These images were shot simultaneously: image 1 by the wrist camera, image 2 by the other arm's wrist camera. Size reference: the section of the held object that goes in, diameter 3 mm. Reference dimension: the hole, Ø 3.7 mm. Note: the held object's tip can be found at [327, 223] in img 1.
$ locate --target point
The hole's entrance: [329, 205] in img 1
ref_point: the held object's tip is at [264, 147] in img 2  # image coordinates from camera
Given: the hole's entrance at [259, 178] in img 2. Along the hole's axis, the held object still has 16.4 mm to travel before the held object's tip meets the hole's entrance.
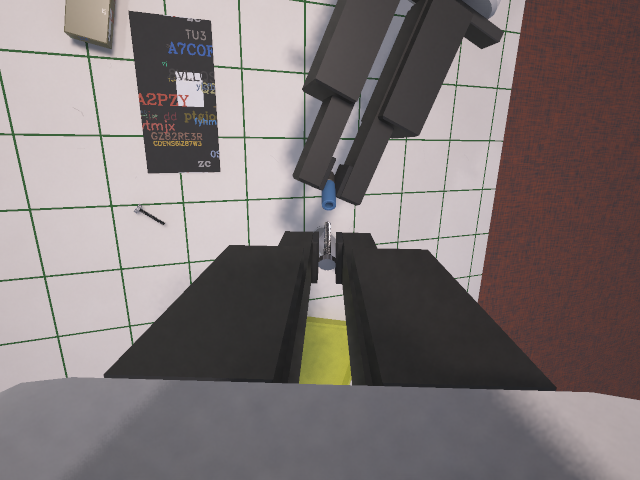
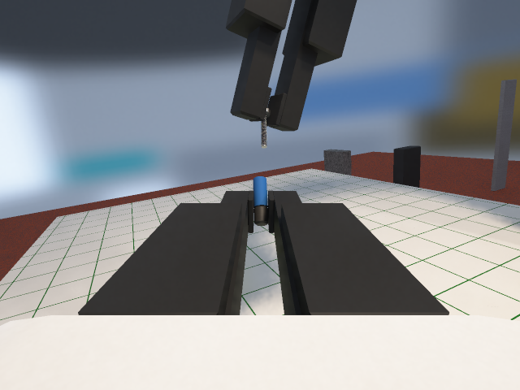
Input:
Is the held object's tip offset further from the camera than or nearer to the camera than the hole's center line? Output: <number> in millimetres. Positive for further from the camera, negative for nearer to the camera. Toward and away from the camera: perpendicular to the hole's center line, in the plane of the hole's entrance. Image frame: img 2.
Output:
-3.2
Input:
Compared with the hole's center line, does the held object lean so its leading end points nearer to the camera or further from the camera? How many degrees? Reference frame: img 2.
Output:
Nearer, 1 degree
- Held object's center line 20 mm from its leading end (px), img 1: [327, 259]
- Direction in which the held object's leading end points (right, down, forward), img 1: [0.03, -0.74, 0.67]
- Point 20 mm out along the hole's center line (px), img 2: [258, 144]
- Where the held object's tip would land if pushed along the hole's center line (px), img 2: [265, 175]
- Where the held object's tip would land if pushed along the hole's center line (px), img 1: [326, 198]
